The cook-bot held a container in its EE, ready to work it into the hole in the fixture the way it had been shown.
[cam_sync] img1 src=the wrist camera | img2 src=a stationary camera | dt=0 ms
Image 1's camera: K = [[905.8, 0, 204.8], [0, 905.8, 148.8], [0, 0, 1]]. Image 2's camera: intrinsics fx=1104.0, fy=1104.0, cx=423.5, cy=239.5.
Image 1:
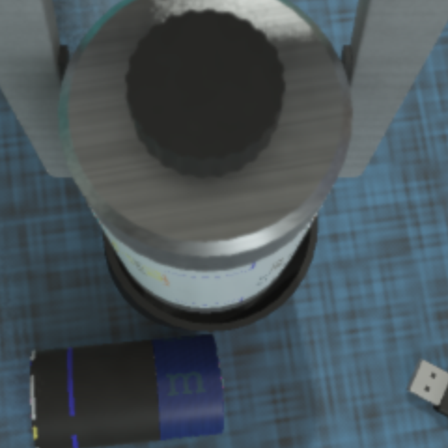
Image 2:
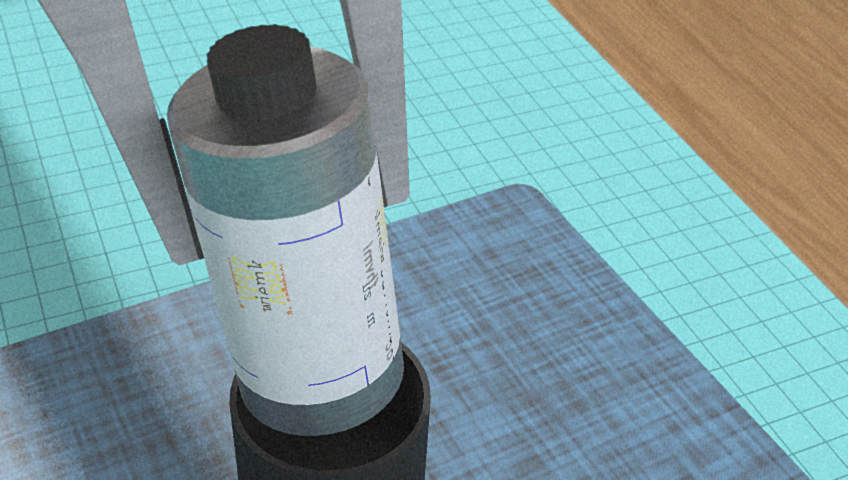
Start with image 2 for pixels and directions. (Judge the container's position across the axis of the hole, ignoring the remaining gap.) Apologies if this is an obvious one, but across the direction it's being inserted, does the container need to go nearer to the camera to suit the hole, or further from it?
further
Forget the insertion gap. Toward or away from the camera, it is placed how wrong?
Too much toward the camera
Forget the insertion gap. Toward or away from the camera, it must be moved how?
Away from the camera
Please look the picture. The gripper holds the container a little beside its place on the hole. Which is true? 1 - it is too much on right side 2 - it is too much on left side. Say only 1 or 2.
2
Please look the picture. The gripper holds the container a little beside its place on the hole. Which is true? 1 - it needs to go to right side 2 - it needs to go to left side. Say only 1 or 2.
1
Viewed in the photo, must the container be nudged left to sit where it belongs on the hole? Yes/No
No
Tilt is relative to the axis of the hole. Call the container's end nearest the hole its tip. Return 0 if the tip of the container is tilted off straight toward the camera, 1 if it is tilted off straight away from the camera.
0
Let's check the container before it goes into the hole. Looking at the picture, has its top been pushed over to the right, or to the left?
Left
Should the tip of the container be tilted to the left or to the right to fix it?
The tip should be tilted to the left.
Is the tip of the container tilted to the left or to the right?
The tip is tilted to the right.
